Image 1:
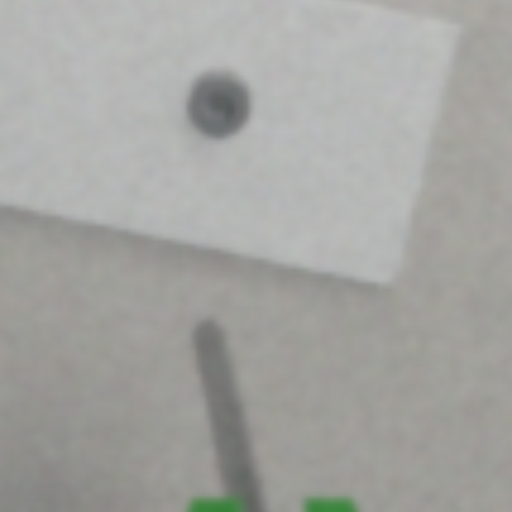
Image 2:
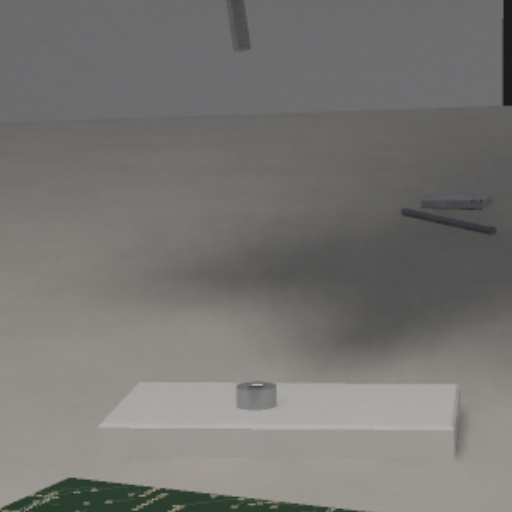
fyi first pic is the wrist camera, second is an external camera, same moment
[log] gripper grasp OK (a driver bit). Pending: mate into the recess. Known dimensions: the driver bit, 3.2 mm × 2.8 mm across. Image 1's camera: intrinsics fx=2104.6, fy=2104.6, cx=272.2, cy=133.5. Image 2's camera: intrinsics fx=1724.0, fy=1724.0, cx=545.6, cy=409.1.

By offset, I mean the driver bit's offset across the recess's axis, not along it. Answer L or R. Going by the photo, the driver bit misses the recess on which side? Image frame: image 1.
R
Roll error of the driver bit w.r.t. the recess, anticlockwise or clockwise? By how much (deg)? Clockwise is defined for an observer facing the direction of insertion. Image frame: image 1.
Hard to tell from this view: somewhere between 1.0° clockwise and 44.0° anticlockwise. I'd look again from closer, or from another side.
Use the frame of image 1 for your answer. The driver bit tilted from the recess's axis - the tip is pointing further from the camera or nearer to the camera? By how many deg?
1.1° further
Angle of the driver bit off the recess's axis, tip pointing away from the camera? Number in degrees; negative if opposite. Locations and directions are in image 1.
1.1
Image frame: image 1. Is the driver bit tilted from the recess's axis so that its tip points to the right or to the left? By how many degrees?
6.6° left
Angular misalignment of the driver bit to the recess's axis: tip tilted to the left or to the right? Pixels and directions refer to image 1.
left
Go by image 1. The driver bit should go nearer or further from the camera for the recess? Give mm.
Nearer, 1 mm.
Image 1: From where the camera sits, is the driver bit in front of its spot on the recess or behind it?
behind
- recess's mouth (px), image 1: (218, 108)
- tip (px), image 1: (209, 332)
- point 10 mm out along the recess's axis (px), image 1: (216, 134)
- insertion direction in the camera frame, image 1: [0.00, -0.32, 0.95]
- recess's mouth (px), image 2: (256, 386)
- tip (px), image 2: (242, 51)
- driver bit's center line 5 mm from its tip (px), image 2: (238, 23)
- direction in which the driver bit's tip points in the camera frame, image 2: [0.10, 0.96, 0.27]
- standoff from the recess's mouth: 63 mm
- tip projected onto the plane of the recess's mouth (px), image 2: (252, 384)
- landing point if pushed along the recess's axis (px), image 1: (224, 118)
